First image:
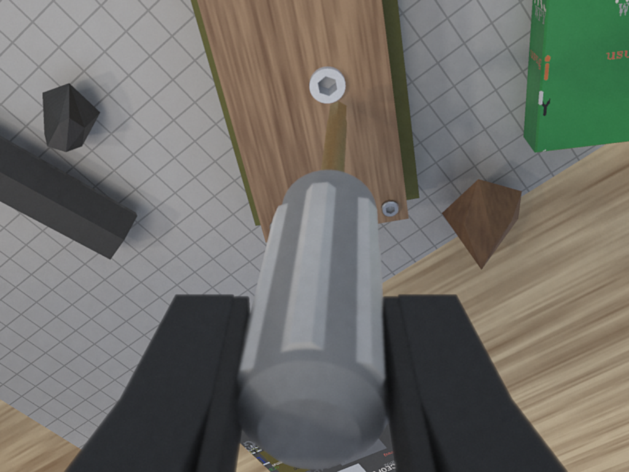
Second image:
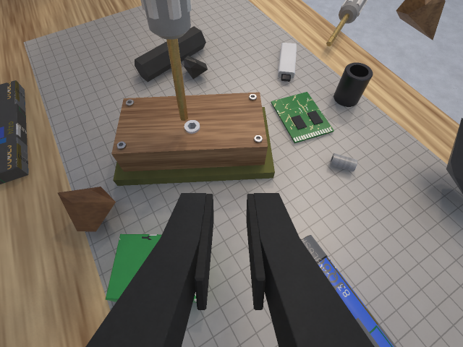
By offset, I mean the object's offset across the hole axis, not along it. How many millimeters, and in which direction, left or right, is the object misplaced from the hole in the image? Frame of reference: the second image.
3.8 mm, left

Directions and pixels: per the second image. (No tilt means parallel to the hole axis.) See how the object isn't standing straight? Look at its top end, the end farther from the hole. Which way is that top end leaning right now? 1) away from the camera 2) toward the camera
1

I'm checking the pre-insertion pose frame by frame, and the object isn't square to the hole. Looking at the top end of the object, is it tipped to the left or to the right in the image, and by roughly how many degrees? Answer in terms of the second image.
To the right, about 3°

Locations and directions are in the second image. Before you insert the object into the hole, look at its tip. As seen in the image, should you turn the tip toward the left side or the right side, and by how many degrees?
The right side, 3 degrees

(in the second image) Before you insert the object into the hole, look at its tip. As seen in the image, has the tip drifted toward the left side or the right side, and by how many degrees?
The left side, 3 degrees

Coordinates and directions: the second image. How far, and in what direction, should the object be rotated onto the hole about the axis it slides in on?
11 degrees counterclockwise

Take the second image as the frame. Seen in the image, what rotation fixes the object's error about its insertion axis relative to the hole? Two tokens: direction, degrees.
anticlockwise 11

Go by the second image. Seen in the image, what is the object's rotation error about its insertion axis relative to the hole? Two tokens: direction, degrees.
clockwise 11

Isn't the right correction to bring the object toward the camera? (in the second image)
No

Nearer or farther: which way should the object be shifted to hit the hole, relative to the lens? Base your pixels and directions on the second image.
Farther
